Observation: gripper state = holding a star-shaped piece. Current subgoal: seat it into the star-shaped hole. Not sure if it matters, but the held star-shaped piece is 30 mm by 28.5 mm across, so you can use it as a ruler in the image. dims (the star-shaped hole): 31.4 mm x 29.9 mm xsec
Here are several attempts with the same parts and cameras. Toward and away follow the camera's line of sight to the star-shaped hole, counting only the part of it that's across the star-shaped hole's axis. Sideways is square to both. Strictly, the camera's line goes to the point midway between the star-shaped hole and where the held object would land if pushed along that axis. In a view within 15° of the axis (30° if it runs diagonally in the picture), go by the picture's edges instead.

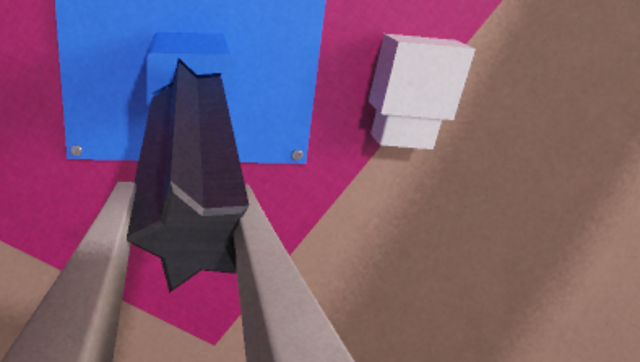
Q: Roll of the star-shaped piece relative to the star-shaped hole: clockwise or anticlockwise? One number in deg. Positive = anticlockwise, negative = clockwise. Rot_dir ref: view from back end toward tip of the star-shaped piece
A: 0
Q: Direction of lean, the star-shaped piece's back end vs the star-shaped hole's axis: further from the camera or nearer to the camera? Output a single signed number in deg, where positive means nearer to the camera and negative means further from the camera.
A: 0
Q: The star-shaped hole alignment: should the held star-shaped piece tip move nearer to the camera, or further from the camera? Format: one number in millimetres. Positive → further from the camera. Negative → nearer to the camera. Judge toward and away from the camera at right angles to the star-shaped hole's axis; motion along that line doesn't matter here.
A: 0.0
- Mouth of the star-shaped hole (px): x=189, y=94
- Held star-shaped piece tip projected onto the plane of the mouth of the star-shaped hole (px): x=189, y=94
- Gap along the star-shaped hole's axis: 3.9 mm

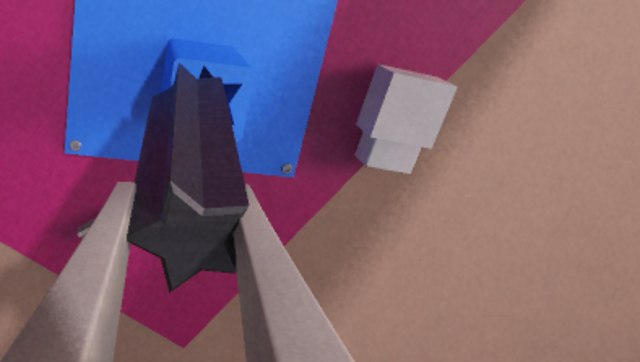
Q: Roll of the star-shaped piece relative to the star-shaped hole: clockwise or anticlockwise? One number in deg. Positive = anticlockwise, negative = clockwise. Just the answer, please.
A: +8
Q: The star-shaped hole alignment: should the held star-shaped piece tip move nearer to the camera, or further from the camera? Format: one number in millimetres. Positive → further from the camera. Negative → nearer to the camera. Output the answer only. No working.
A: +8.7
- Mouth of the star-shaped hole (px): x=209, y=101
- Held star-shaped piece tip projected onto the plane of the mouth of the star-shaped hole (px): x=187, y=89
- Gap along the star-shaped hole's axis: 11.6 mm

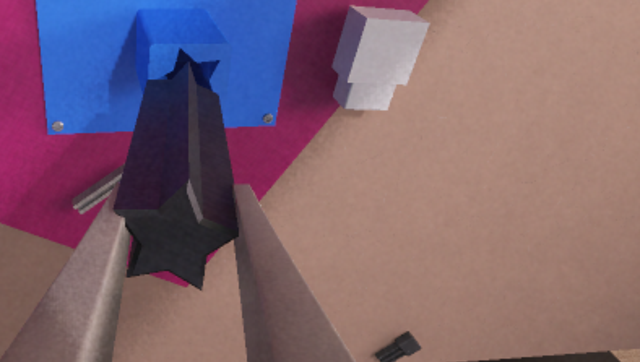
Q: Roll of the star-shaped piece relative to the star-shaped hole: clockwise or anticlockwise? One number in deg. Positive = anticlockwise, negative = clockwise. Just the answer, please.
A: -27
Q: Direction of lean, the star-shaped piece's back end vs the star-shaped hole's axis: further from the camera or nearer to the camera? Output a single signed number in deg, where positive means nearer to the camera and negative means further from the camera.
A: +13
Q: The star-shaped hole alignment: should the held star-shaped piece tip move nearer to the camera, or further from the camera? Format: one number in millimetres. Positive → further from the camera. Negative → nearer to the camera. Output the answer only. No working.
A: +2.6
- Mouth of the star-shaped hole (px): x=189, y=81
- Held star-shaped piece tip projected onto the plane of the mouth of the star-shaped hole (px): x=174, y=81
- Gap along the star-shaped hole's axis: 15.0 mm
